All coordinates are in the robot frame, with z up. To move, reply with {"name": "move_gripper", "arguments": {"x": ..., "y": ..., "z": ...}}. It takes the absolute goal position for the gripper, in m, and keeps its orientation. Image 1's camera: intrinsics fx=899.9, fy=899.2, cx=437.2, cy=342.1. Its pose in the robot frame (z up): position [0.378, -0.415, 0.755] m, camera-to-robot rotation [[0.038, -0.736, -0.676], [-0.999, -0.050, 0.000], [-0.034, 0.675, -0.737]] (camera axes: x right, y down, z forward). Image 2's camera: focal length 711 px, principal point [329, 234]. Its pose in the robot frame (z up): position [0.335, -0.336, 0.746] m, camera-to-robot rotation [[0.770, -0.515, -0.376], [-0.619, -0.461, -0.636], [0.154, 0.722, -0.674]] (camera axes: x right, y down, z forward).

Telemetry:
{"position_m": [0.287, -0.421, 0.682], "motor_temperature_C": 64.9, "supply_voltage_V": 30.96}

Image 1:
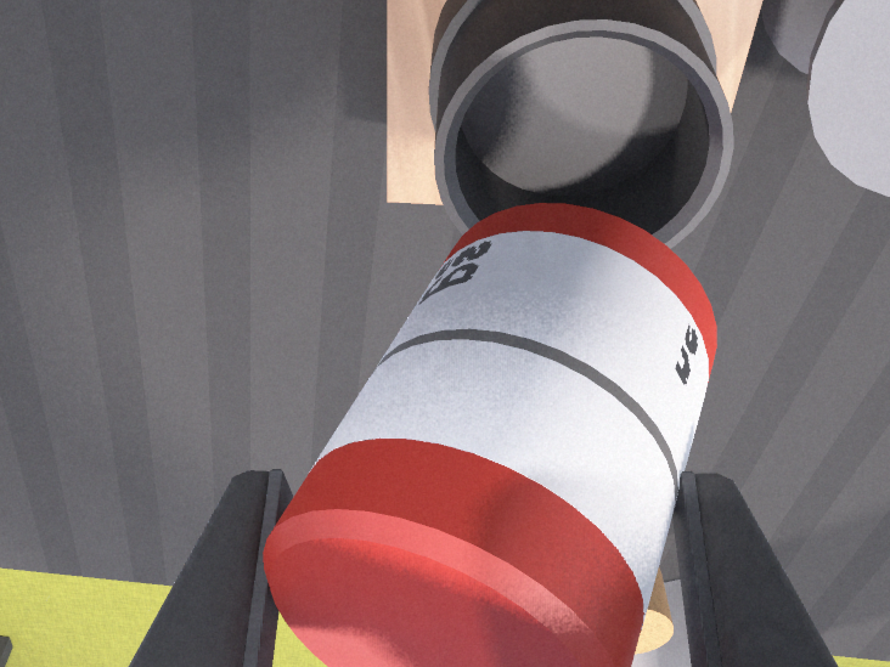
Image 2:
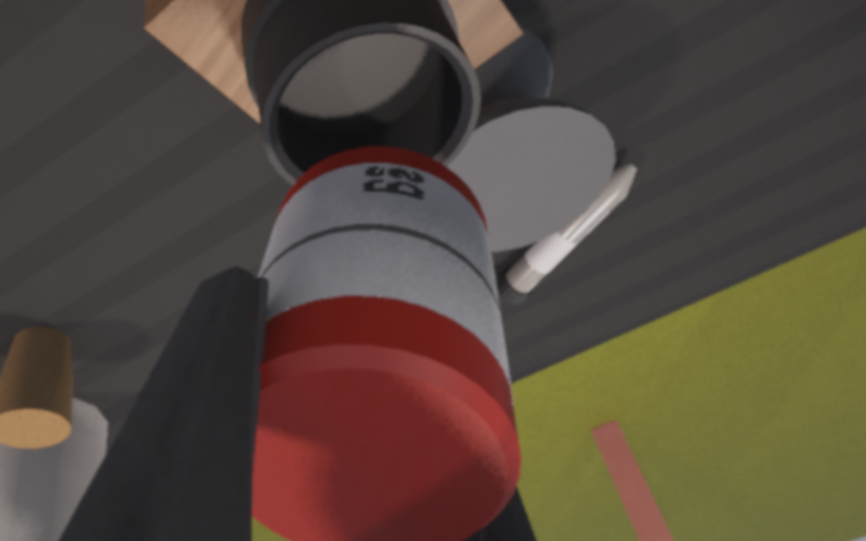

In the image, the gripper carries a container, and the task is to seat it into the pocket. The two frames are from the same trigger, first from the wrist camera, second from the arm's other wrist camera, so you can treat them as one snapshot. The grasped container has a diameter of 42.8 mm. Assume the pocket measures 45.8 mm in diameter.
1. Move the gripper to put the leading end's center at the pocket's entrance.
{"name": "move_gripper", "arguments": {"x": 0.291, "y": -0.424, "z": 0.645}}
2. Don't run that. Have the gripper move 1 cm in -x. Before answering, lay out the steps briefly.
Now at [0.287, -0.421, 0.682]
Move by [-0.010, 0.000, 0.000]
x: 0.287 - 0.010 = 0.277
y: -0.421 + 0.000 = -0.421
z: 0.682 + 0.000 = 0.682
Answer: {"name": "move_gripper", "arguments": {"x": 0.277, "y": -0.421, "z": 0.682}}
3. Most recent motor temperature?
64.9 C
